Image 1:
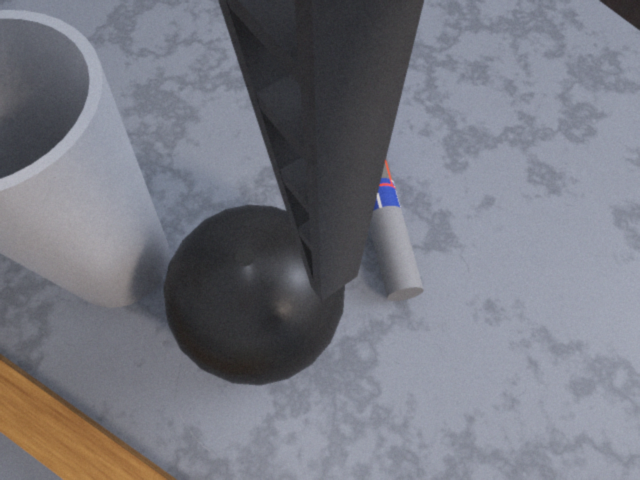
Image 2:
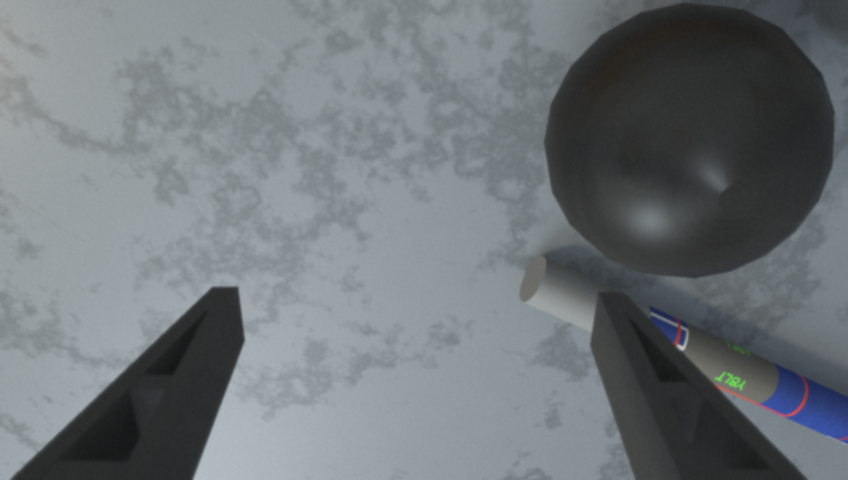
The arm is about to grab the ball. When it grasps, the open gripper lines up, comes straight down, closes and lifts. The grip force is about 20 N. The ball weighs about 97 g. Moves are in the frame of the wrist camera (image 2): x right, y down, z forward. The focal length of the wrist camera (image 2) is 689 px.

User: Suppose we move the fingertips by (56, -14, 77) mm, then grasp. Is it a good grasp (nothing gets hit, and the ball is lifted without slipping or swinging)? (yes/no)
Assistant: no

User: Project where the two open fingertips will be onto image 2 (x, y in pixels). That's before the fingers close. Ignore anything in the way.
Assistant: (505, 235) and (721, 239)

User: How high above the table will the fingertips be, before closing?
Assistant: 22 mm
